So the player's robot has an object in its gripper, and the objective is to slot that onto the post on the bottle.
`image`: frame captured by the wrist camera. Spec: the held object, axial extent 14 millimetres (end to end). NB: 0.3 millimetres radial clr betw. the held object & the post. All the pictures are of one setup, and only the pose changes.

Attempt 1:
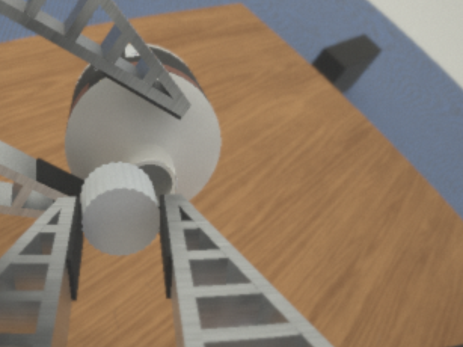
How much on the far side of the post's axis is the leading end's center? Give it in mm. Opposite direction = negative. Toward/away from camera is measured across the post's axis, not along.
0.5
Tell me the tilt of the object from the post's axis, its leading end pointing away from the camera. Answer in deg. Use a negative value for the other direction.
0
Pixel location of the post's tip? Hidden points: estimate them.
(149, 185)
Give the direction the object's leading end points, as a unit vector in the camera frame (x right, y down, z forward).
[-0.12, -0.40, 0.91]

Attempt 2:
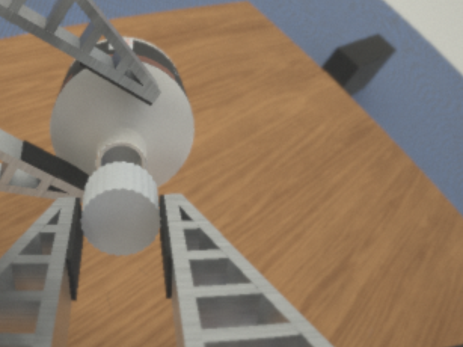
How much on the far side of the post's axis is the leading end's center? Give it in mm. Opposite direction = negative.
0.0
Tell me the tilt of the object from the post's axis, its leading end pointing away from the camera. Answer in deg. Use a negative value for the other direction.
0
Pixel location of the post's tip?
(121, 164)
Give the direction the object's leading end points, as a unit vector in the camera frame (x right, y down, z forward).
[-0.04, -0.42, 0.91]

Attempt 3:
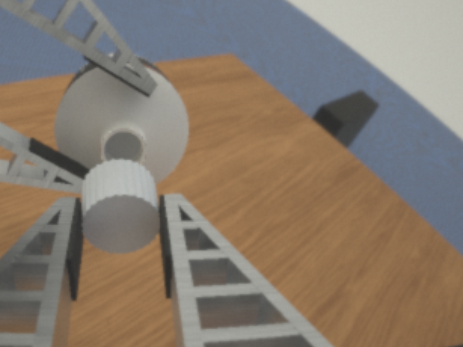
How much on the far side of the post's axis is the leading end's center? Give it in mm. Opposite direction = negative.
1.3
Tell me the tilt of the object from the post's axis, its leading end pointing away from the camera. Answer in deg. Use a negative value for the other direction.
-17
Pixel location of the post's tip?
(123, 150)
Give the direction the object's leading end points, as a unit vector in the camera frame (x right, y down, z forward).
[-0.10, -0.56, 0.82]

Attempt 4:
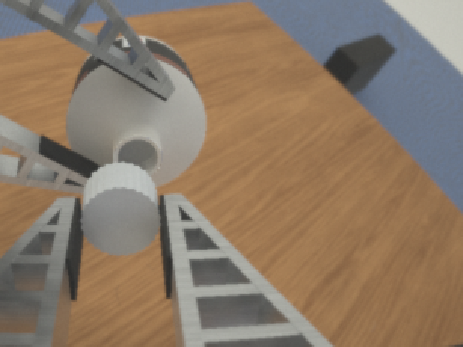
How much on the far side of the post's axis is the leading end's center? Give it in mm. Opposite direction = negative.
-0.2
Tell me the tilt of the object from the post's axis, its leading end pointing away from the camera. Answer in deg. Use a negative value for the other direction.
2
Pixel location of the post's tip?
(137, 158)
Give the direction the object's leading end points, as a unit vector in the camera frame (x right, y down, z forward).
[-0.05, -0.39, 0.92]

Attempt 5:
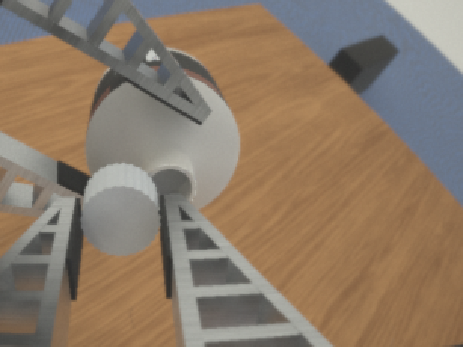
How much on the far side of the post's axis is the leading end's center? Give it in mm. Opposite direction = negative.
-0.9
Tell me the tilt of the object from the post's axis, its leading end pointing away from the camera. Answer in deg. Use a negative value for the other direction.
4
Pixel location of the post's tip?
(169, 189)
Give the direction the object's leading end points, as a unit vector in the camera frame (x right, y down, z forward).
[-0.04, -0.35, 0.94]

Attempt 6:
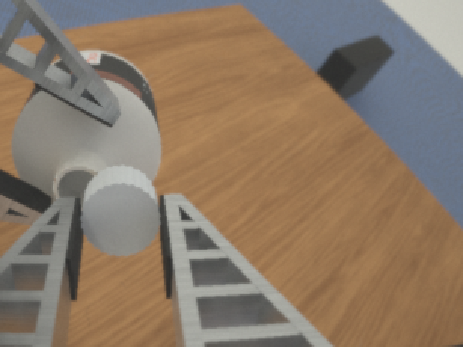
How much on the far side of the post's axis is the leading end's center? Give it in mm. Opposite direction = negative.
-2.5
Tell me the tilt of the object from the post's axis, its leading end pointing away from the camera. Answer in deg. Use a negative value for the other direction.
10
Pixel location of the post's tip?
(79, 189)
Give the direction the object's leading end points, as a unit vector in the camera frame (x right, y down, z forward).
[-0.05, -0.26, 0.96]

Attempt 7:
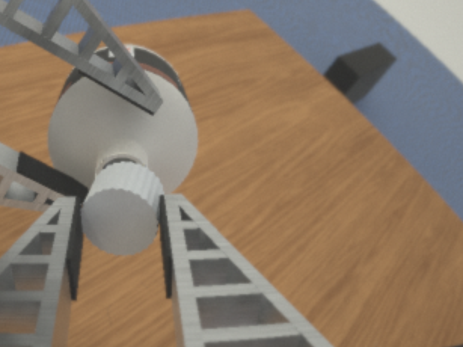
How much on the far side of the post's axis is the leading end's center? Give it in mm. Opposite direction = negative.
0.1
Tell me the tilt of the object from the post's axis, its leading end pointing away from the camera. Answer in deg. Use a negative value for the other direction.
-1
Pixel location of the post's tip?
(122, 177)
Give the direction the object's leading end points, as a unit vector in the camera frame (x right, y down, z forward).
[0.13, -0.41, 0.90]

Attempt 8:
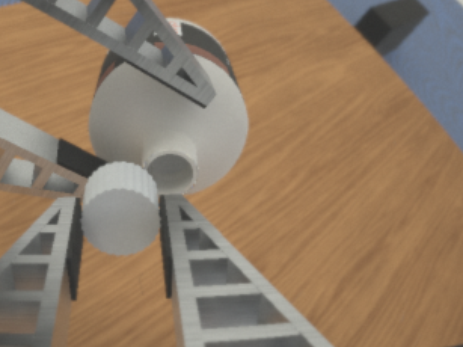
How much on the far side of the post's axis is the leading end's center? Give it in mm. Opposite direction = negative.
4.8
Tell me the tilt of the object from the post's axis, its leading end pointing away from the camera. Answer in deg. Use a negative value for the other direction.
6
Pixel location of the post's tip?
(169, 174)
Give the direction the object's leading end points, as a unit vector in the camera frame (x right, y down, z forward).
[-0.04, -0.42, 0.91]
